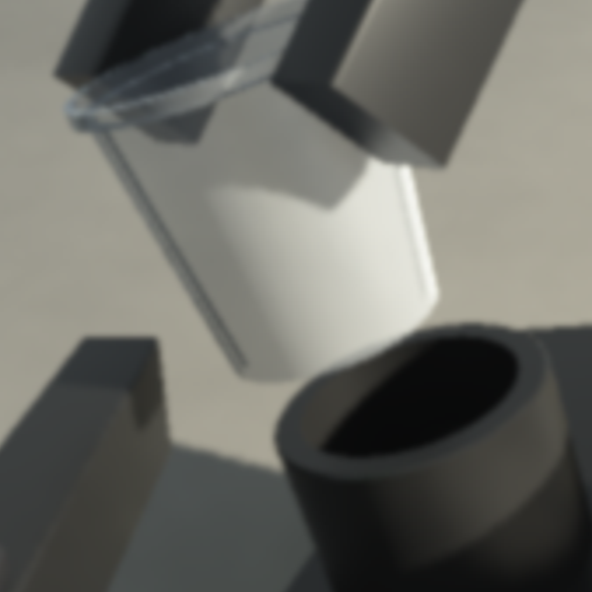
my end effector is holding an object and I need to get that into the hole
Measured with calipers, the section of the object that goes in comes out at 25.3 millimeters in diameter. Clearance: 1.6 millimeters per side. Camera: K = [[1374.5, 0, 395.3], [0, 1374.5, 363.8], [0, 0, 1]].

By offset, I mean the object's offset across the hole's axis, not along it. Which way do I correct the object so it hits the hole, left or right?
right
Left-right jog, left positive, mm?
-6 mm
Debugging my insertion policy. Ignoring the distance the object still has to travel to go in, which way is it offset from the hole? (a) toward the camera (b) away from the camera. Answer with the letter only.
a
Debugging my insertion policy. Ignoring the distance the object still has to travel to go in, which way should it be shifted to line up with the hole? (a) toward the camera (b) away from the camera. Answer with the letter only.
b
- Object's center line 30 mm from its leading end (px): [237, 86]
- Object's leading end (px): [334, 327]
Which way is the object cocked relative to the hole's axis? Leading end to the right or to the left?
Right
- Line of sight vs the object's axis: 70 degrees
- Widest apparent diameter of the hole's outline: 228 px
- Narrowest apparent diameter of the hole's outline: 104 px
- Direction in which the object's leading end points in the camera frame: [0.33, 0.86, 0.39]
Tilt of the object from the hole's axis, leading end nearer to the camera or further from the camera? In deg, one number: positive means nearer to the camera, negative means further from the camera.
3
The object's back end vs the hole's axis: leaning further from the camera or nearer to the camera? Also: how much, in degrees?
Further, 3 degrees
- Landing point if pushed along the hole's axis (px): [369, 425]
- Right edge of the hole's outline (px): [516, 355]
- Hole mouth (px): [408, 393]
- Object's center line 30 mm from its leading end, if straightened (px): [247, 85]
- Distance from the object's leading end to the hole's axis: 8 mm
